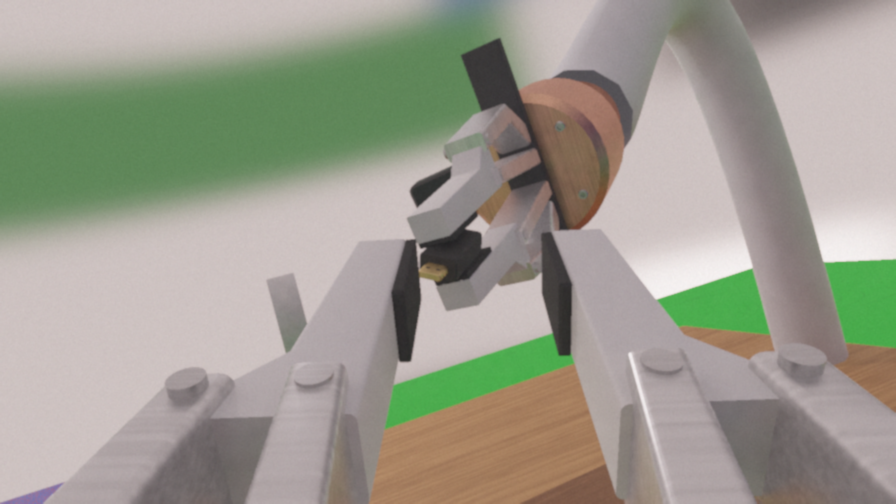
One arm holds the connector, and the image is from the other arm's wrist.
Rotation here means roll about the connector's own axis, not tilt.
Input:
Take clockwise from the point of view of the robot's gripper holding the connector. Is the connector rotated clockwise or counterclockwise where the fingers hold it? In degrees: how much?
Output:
Counterclockwise, 25 degrees

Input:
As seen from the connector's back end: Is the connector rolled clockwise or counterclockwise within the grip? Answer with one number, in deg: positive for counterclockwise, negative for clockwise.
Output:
25

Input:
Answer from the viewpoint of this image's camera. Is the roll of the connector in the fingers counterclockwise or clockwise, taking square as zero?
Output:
Clockwise

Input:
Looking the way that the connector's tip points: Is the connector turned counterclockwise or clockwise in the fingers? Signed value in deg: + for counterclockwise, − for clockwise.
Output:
25

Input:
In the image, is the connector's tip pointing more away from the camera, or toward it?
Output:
Toward
